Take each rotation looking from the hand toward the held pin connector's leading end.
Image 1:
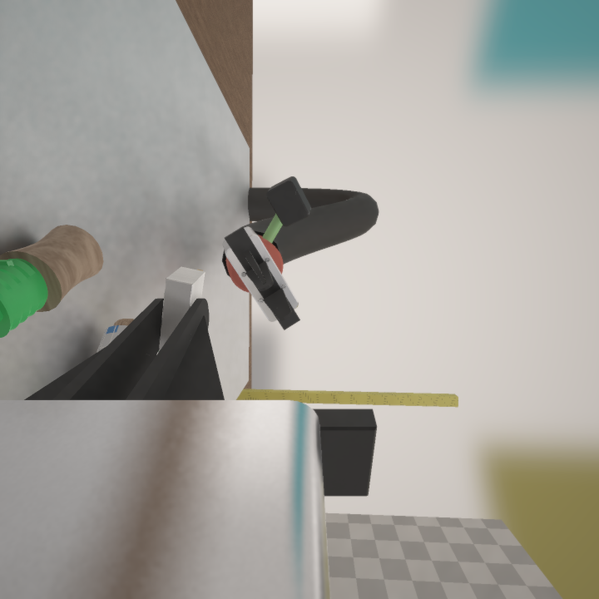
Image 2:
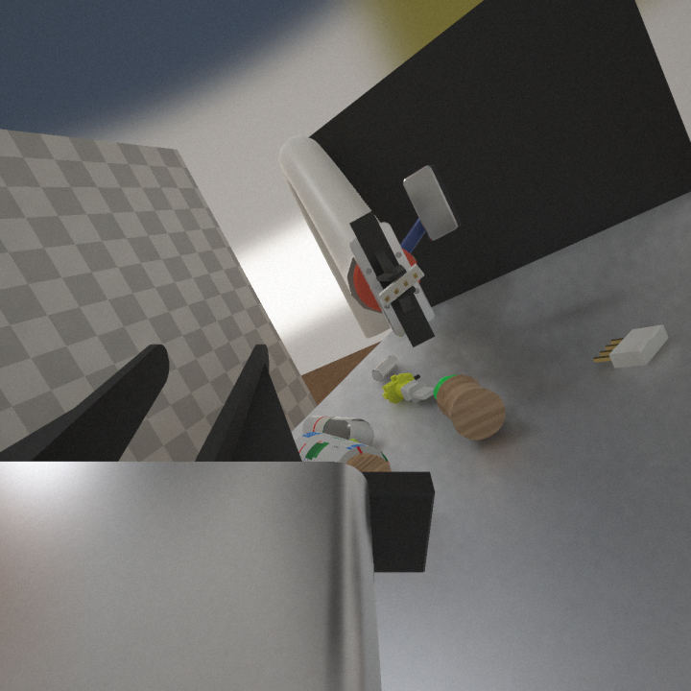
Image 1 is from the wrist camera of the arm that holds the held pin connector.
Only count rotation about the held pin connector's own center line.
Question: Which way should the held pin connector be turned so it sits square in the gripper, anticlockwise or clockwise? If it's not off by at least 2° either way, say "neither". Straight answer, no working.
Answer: anticlockwise
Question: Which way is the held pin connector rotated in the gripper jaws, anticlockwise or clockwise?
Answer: clockwise
